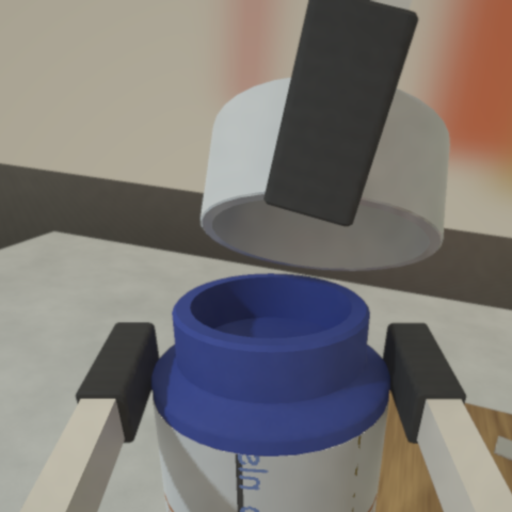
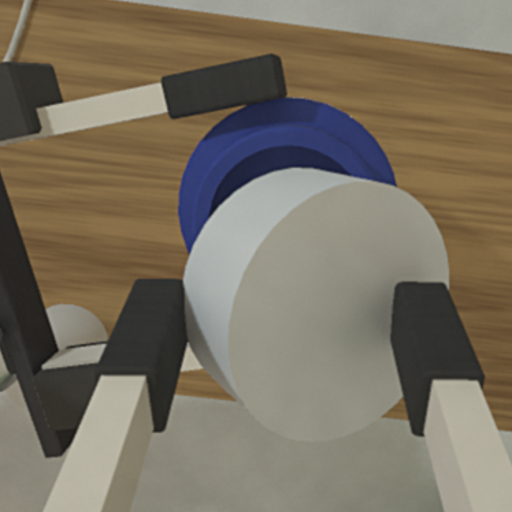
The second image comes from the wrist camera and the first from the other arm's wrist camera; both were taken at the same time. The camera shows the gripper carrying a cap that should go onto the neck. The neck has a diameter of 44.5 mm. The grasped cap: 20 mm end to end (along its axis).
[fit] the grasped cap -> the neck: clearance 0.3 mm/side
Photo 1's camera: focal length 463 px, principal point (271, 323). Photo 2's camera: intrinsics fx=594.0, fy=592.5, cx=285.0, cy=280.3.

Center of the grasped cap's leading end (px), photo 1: (317, 240)
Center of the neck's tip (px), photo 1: (271, 302)
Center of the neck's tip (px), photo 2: (288, 226)
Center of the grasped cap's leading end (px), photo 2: (291, 287)
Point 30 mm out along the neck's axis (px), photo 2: (287, 261)
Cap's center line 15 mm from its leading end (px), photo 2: (333, 308)
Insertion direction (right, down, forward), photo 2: [0.01, -0.30, 0.95]
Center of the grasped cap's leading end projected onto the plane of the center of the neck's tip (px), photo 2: (291, 268)
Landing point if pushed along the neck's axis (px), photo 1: (315, 304)
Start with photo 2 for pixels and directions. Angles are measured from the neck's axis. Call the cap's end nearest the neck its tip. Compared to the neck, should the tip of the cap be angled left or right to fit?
Right.
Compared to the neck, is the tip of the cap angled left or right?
Left.
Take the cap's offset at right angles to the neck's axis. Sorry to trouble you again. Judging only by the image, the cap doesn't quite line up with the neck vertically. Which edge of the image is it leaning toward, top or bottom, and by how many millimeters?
Bottom, 9.9 mm
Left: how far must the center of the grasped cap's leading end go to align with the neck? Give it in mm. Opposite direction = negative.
0.9
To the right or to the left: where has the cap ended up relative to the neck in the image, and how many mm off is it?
To the right, 0.9 mm
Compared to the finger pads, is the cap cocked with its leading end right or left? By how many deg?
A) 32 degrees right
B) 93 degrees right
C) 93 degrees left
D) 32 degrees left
D
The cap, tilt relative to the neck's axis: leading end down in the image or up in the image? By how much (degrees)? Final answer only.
1 degree up
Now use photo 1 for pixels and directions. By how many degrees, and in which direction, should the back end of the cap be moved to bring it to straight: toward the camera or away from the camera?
32°, toward the camera
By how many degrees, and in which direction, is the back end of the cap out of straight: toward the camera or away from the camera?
32°, away from the camera
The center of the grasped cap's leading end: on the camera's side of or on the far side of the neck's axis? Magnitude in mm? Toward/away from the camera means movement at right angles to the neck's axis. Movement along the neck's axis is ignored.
0.4 mm to the camera's side
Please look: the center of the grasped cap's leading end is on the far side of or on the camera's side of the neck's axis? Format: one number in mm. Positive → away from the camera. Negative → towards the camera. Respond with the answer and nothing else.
-0.4
